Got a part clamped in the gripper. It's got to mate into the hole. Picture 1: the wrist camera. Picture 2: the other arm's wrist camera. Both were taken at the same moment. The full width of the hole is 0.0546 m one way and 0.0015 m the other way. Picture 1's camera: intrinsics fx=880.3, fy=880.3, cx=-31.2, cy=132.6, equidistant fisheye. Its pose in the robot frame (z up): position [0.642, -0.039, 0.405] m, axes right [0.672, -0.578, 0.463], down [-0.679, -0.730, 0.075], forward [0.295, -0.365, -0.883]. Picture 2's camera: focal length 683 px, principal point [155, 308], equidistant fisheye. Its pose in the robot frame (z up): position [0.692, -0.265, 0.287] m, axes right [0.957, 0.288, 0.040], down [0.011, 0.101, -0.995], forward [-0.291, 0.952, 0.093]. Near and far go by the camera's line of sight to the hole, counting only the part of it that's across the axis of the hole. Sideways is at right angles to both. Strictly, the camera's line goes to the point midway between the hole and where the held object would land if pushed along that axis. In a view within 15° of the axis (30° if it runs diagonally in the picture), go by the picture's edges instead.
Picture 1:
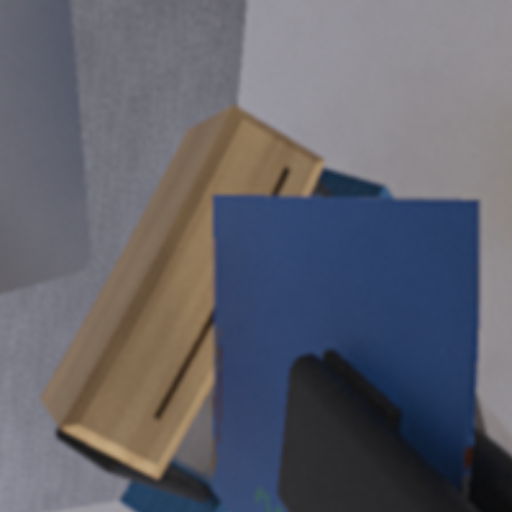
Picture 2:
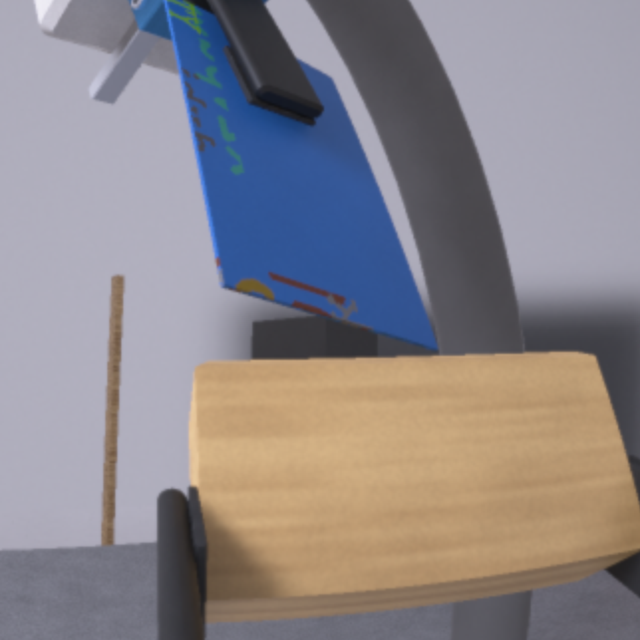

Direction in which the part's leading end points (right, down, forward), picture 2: [0.09, 0.83, -0.55]
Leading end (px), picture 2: [346, 323]
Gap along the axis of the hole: 10 mm
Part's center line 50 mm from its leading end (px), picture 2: [286, 128]
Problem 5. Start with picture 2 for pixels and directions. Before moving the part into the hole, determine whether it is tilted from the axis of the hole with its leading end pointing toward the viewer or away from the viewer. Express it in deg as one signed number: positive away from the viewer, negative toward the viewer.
2
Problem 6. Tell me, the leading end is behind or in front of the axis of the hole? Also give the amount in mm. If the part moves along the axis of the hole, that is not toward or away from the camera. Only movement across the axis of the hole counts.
In front, 4 mm
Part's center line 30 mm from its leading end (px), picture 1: [269, 380]
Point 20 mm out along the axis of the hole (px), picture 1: [261, 296]
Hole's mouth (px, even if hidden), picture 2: [412, 371]
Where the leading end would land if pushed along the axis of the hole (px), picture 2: [355, 372]
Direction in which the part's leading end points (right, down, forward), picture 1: [0.01, 0.06, 1.00]
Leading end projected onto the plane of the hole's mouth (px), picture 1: [200, 340]
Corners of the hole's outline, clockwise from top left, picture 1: [283, 169], [289, 173], [161, 416], [154, 413]
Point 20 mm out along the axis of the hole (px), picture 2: [390, 276]
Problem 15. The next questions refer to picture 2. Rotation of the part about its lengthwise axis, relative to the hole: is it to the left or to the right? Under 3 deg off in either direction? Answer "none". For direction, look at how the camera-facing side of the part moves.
Right
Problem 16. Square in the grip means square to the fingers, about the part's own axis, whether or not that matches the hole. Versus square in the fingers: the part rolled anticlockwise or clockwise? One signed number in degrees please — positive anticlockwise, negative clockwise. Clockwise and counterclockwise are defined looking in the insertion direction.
0
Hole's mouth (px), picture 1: [225, 292]
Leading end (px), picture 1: [215, 345]
